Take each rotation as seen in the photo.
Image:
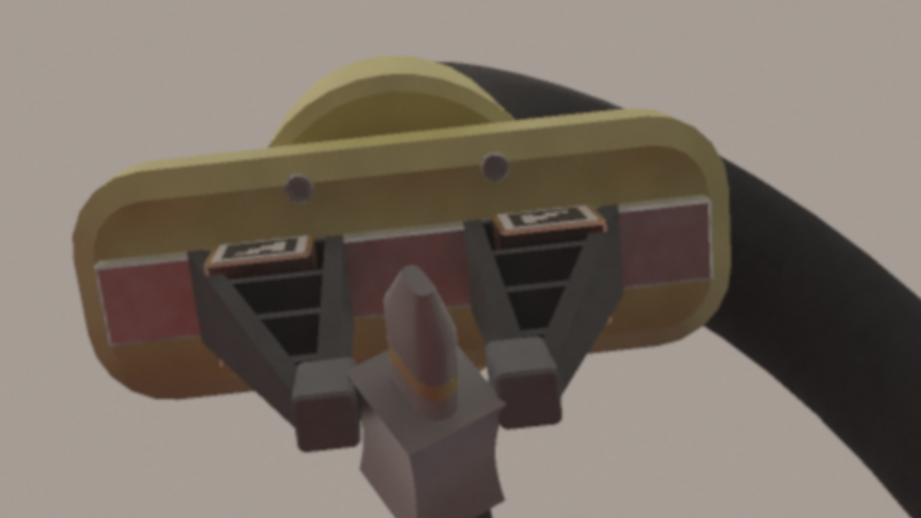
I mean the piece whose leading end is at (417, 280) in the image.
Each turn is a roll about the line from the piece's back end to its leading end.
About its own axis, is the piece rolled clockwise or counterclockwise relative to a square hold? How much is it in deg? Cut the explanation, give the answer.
26° counterclockwise
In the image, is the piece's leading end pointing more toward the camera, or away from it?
Toward
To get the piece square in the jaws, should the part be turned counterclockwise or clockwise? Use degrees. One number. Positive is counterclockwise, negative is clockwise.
-26
